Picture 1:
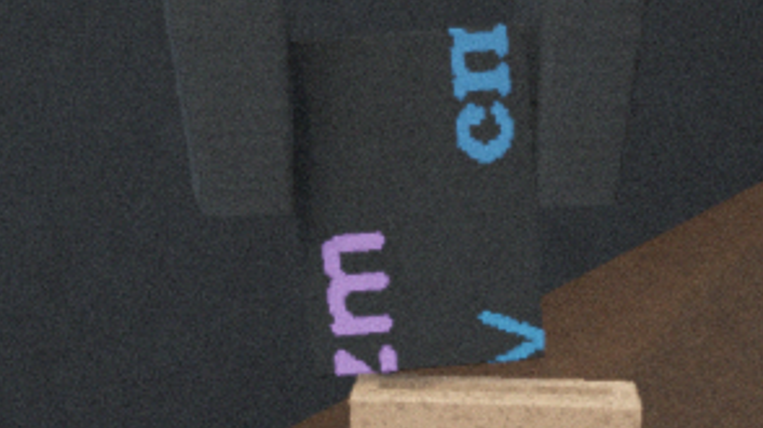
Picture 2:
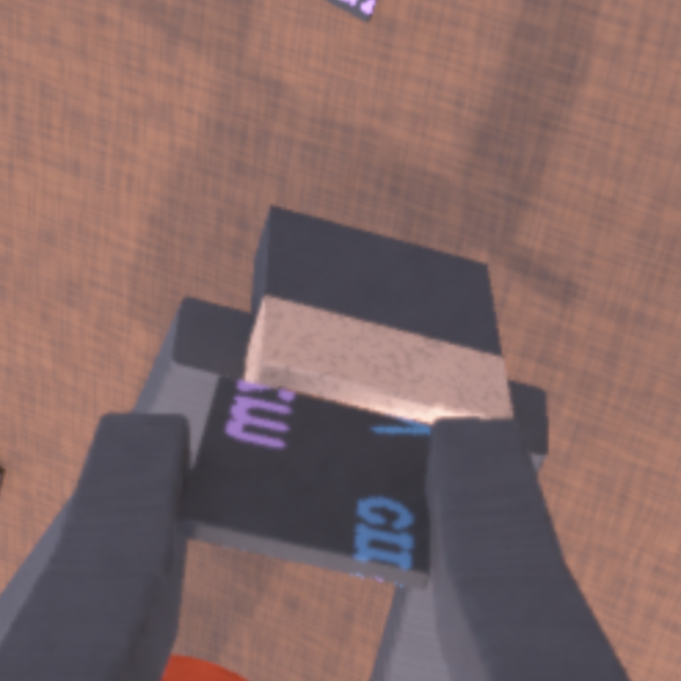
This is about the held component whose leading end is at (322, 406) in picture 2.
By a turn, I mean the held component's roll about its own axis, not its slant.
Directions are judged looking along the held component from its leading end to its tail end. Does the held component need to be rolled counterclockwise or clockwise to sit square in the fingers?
clockwise
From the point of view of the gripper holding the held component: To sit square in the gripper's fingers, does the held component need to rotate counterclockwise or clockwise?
counterclockwise
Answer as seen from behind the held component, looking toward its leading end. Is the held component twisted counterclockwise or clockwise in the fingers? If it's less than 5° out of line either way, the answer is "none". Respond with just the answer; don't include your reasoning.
clockwise
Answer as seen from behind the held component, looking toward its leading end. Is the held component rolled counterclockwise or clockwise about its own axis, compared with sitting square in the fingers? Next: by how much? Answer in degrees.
clockwise, 11.5°
